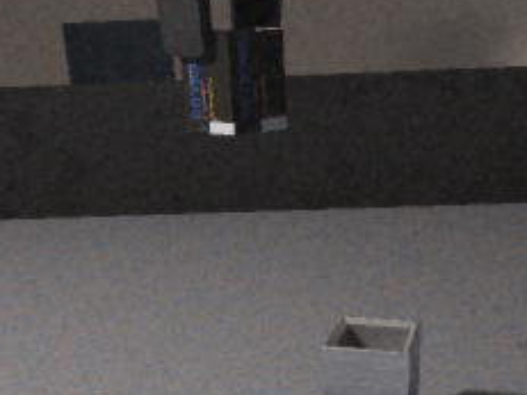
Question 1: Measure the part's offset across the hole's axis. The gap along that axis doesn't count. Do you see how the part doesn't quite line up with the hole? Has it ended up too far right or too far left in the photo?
It's ended up too far left.
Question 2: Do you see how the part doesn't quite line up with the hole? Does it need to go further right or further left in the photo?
It needs to go further right.
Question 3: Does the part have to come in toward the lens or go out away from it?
out
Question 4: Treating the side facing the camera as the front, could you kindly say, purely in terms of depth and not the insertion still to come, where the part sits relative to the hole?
In front of it
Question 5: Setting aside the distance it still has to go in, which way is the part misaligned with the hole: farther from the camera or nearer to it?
Nearer
